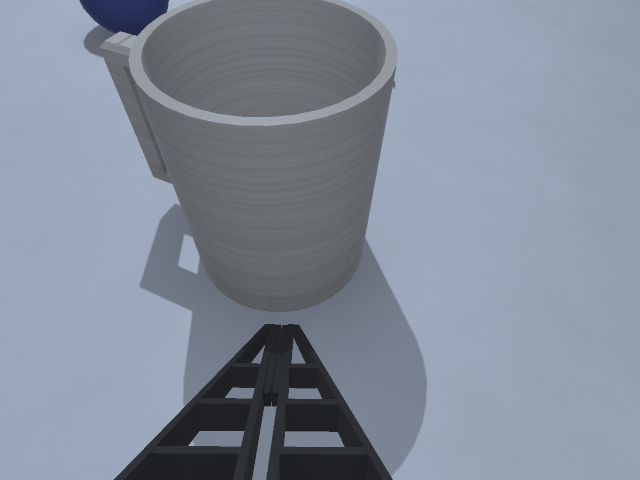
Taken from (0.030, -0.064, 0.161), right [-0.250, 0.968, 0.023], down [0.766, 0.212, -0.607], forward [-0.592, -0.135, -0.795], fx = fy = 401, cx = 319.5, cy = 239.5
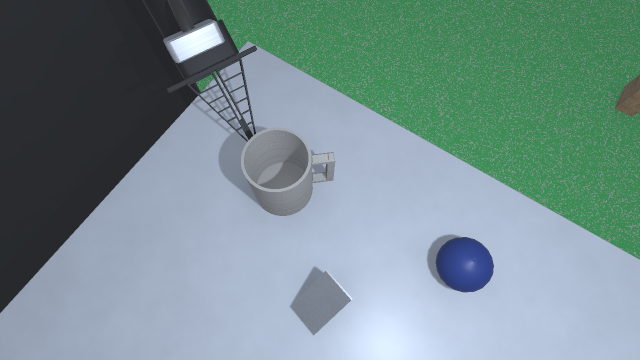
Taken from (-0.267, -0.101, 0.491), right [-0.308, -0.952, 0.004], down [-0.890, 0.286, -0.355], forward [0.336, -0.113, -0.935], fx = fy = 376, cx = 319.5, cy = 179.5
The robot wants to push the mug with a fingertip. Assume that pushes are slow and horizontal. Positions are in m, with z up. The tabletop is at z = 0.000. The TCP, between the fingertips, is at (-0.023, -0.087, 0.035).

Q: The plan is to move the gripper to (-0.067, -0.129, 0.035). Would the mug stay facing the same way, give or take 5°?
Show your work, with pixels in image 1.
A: The push goes from (282, 330) to (218, 210).
In image 1, it goes mostly up.
The center of mass is at (264, 173). Projected to the push's height, it's at (266, 185).
The push's line passes left of the center of mass.
Pushing up, left of the center of mass, turns it clockwise.
Answer: No
